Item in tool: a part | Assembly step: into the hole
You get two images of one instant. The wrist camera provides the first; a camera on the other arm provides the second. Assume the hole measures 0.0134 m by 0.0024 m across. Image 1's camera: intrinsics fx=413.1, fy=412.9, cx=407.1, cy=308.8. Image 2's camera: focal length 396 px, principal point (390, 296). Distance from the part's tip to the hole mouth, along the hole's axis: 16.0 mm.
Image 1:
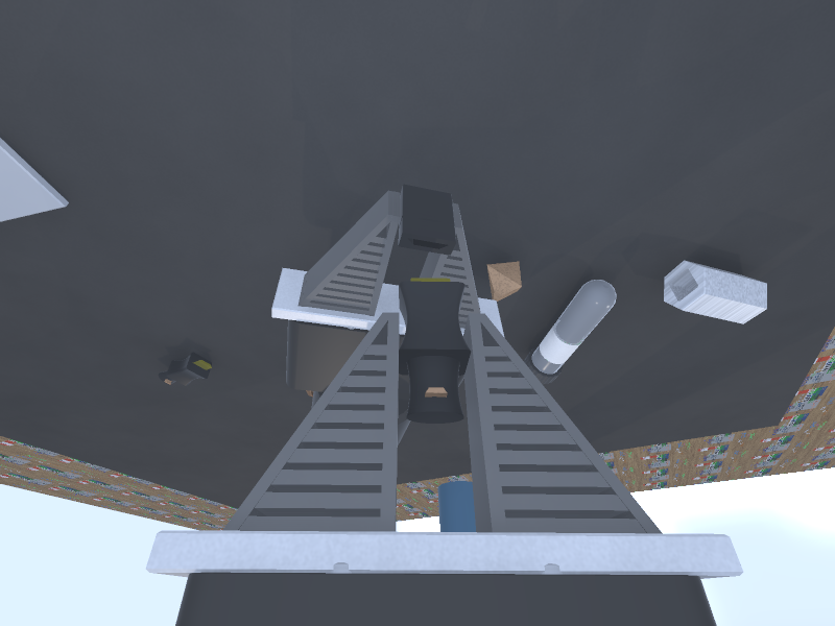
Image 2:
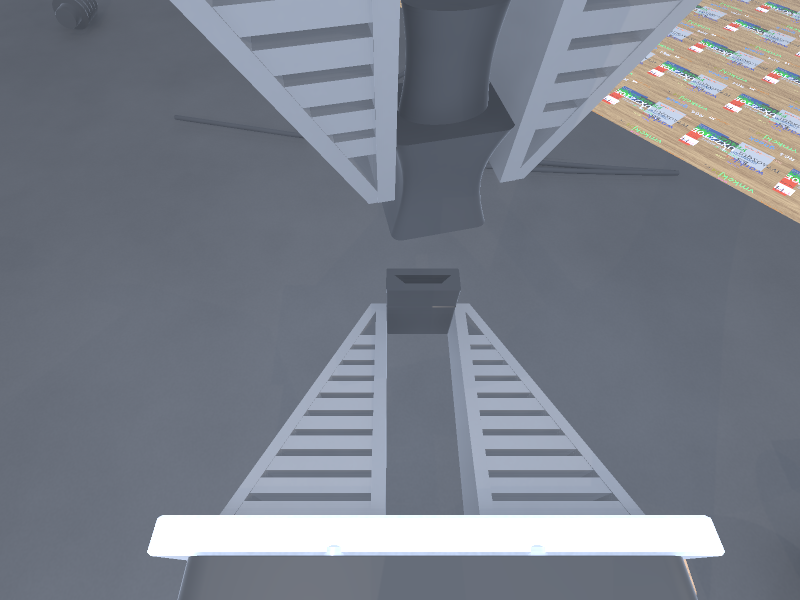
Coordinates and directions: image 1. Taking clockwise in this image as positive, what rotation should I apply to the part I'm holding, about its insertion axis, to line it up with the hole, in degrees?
+13°
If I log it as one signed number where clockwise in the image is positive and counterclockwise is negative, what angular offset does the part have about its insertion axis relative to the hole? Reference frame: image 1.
-13°
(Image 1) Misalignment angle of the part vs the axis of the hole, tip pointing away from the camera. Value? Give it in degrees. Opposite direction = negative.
-1
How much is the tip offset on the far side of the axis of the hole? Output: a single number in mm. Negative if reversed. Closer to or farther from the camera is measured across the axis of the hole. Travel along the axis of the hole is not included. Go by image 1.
-1.9
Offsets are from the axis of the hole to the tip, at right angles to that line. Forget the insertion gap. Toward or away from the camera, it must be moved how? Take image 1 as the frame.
Away from the camera
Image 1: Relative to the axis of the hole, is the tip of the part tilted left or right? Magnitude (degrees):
0 deg
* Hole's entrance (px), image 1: (427, 244)
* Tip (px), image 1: (430, 279)
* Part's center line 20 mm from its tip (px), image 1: (432, 340)
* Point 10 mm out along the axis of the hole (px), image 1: (428, 268)
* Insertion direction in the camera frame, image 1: [0.00, -0.80, 0.59]
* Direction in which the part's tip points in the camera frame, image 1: [0.00, -0.81, 0.58]
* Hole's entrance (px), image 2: (423, 279)
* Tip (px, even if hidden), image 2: (427, 227)
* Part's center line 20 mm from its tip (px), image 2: (438, 144)
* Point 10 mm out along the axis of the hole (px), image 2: (426, 253)
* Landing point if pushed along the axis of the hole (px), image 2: (422, 272)
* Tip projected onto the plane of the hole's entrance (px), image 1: (428, 239)
